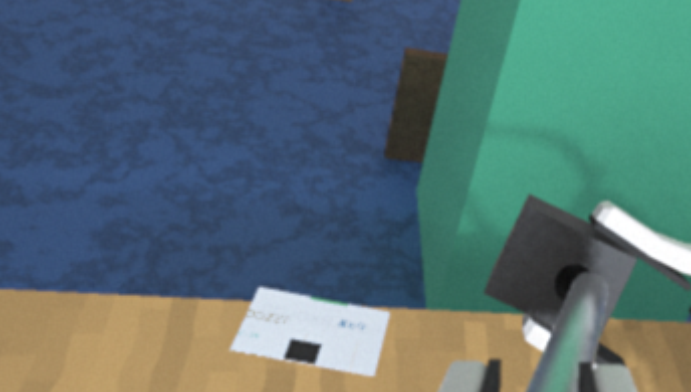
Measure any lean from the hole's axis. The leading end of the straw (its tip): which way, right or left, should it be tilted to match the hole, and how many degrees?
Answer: Left, 7°
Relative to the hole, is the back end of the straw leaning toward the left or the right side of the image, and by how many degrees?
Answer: Toward the left side, 7 degrees
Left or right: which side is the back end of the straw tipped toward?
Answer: Left
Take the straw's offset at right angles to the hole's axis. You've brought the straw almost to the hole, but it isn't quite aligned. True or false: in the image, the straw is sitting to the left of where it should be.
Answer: False
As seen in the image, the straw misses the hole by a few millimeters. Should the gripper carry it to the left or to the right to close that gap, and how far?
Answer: To the left, 4.0 mm
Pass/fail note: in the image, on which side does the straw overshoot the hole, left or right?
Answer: Right
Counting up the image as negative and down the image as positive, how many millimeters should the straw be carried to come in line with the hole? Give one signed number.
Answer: -1.5 mm
